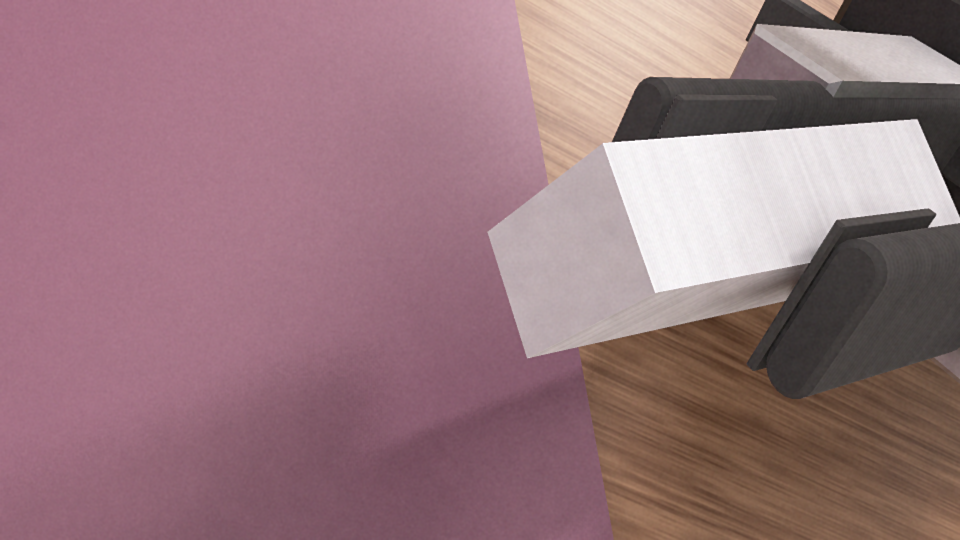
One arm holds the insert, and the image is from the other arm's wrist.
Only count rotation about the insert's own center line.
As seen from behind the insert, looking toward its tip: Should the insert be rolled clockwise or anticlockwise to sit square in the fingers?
clockwise

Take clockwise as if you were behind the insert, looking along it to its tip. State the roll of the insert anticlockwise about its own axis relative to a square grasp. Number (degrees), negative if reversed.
+31

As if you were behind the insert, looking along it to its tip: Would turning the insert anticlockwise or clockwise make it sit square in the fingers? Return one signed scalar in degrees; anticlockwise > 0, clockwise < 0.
-31
